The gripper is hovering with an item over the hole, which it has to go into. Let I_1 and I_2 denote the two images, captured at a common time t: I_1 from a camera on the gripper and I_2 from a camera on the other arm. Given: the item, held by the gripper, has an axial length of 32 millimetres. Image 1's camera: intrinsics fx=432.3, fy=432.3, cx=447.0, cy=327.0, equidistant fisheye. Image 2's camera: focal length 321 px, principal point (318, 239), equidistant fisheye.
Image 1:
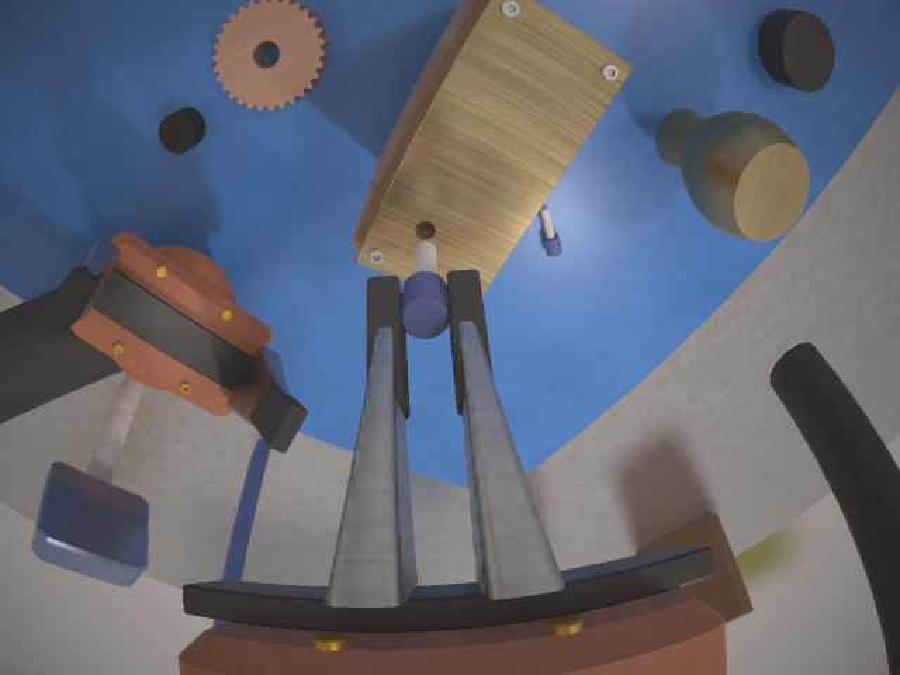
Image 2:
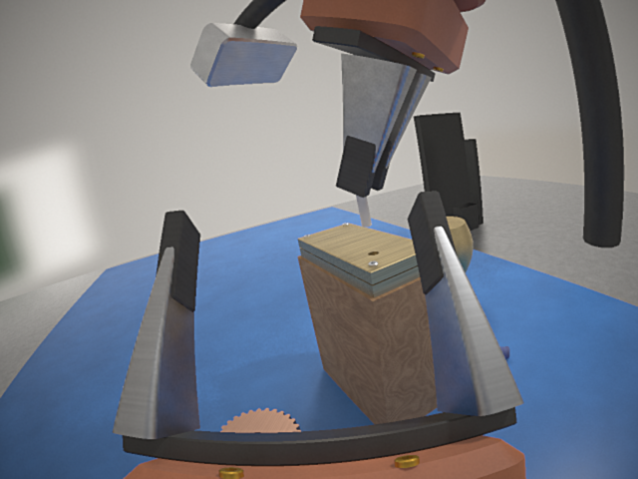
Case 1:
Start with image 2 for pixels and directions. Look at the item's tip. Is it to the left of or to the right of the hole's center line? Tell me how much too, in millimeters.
1.3 mm left
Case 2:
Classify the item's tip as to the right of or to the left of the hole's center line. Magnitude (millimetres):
1.3 mm left
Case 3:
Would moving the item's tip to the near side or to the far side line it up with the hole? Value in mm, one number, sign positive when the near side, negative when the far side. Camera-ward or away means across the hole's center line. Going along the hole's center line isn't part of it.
+0.9
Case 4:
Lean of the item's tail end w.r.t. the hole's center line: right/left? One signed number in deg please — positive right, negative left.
-2
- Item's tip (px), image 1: (426, 249)
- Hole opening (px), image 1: (425, 230)
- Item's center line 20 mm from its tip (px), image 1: (425, 290)
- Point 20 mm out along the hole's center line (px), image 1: (426, 264)
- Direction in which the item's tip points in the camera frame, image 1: [-0.03, -0.60, 0.80]
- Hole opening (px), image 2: (373, 253)
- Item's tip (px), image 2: (366, 225)
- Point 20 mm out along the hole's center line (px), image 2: (368, 216)
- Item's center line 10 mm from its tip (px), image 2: (363, 207)
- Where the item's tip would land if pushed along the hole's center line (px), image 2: (370, 253)
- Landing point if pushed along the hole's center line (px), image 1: (425, 225)
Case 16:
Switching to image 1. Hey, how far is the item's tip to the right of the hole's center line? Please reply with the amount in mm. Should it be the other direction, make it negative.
+0.1
